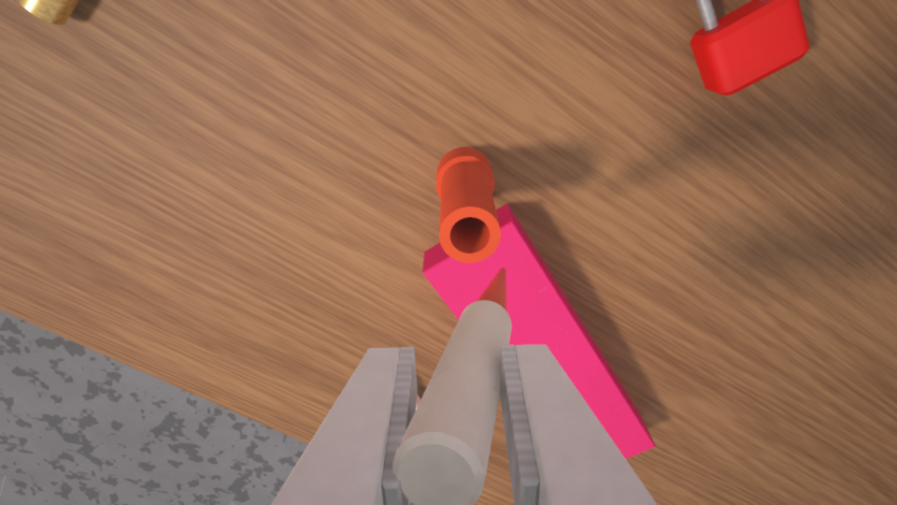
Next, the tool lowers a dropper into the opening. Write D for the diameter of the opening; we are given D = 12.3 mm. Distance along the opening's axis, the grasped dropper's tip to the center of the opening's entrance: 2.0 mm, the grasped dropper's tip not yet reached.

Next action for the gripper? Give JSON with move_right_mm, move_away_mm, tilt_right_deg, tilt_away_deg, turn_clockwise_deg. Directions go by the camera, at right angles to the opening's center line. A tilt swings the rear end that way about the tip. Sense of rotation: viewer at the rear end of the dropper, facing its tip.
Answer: {"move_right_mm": -8.5, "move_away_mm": -12.7, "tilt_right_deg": 8, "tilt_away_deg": 15, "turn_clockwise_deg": 0}
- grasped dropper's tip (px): (502, 270)
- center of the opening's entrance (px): (469, 235)
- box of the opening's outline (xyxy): [450, 217, 489, 253]
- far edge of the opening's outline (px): (472, 253)
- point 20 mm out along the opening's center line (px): (472, 266)
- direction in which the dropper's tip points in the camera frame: [0.18, -0.22, 0.96]
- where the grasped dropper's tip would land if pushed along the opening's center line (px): (502, 267)
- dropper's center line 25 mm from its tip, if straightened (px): (511, 314)
